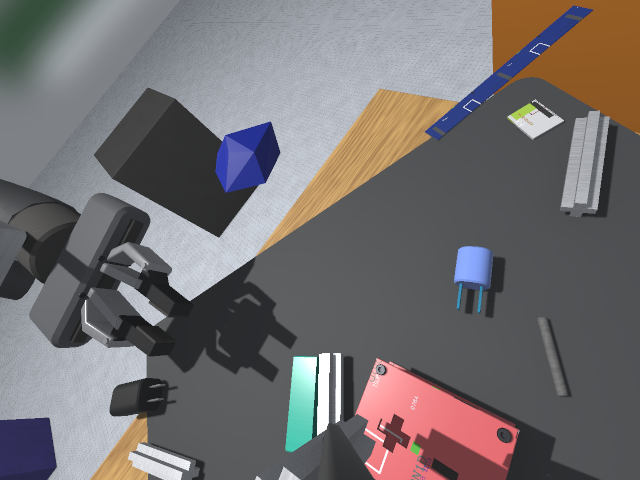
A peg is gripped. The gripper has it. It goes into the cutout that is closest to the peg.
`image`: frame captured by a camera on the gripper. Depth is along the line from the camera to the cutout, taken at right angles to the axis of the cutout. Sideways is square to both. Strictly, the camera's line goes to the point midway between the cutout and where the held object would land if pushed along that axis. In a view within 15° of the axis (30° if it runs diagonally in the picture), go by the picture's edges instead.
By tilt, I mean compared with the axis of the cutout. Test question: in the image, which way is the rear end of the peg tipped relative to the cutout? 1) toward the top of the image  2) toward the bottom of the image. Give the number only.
2
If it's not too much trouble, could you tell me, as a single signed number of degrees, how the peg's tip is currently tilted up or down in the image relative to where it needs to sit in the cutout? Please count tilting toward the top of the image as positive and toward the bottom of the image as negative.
+8°
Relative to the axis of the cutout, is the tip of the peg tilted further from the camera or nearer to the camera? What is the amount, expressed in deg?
further, 3 deg
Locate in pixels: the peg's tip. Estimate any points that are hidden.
[355, 436]
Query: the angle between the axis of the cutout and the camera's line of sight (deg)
17 deg
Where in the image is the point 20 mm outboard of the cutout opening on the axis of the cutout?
[383, 436]
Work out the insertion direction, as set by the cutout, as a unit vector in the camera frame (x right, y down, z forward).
[0.47, 0.40, 0.79]
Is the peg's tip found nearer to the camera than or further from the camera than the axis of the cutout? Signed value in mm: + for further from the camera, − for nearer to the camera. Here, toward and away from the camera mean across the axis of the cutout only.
3.4
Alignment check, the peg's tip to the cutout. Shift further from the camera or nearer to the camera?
nearer
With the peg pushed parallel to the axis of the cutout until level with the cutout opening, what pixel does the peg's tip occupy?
[385, 427]
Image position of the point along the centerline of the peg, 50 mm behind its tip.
[314, 475]
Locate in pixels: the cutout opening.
[393, 433]
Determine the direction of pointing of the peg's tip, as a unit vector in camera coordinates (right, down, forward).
[0.38, 0.31, 0.87]
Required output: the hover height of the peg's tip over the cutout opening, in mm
47.8 mm
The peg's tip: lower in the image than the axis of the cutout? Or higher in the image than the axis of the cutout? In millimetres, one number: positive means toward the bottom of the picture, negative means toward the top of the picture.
-3.9
